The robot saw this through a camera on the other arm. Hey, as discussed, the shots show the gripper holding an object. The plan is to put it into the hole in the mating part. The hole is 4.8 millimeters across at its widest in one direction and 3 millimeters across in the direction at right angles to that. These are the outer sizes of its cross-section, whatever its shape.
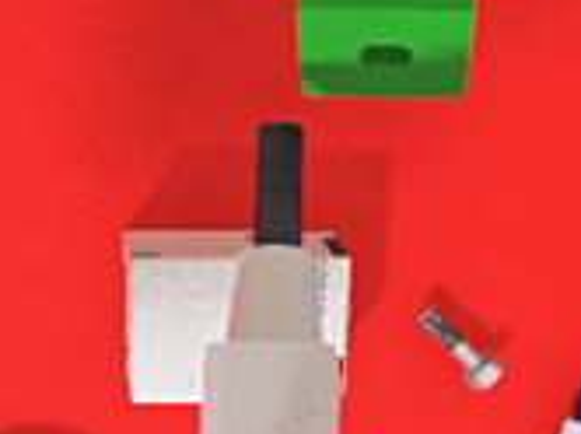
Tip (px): [281, 130]
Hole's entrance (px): [384, 55]
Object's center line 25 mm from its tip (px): [273, 387]
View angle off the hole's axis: 56°
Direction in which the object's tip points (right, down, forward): [0.00, -0.95, 0.31]
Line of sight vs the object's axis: 57°
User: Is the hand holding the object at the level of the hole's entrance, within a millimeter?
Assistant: No
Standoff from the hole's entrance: 7.2 mm
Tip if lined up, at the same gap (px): [384, 125]
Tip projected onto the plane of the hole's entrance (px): [282, 60]
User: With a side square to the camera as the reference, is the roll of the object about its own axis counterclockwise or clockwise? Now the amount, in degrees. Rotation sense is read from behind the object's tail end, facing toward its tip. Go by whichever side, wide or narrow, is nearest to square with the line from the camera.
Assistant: Unclear from this view: somewhere between 17° clockwise and 14° counterclockwise. A closer look or another angle would help.
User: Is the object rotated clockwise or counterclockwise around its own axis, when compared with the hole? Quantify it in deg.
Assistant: Unclear from this view: probably between 26° clockwise and 5° counterclockwise. A closer look or another angle would help.
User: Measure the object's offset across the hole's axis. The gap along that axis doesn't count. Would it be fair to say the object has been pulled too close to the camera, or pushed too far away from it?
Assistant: pushed
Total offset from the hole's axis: 9.4 mm
